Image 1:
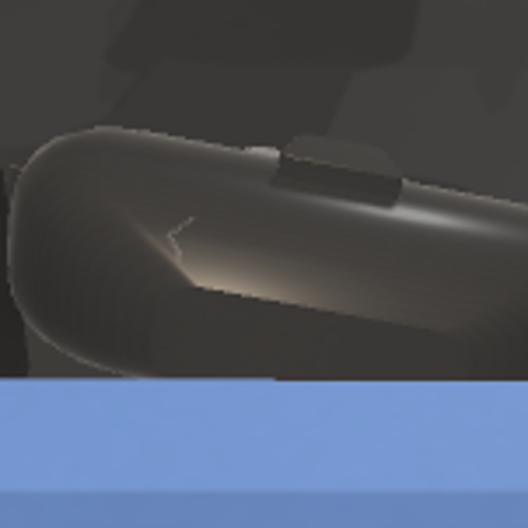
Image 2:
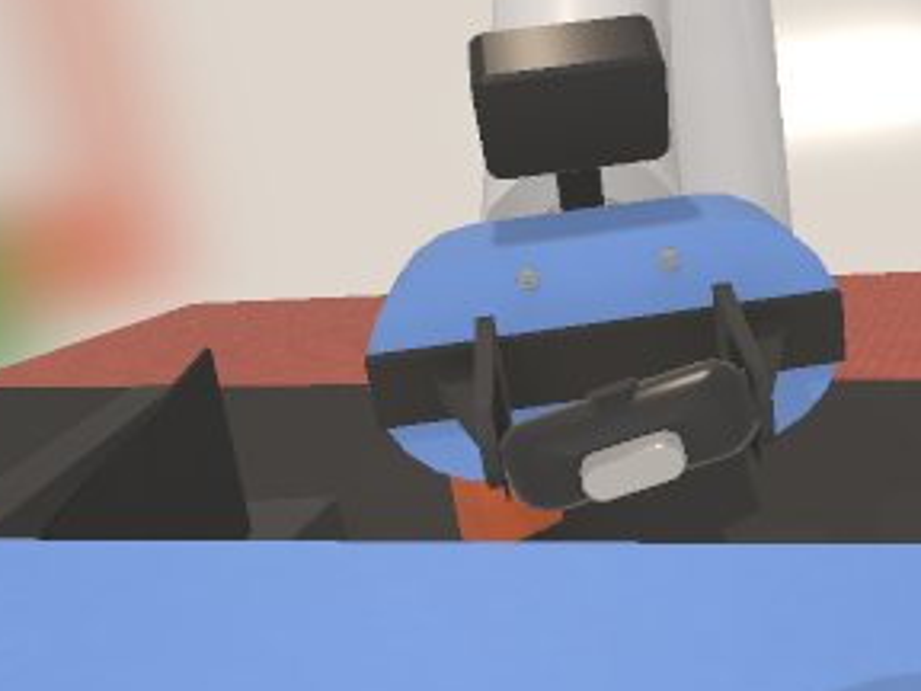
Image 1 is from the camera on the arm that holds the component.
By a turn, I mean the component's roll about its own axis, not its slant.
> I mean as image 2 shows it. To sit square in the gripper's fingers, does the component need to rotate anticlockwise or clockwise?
clockwise

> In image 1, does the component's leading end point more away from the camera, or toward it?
away
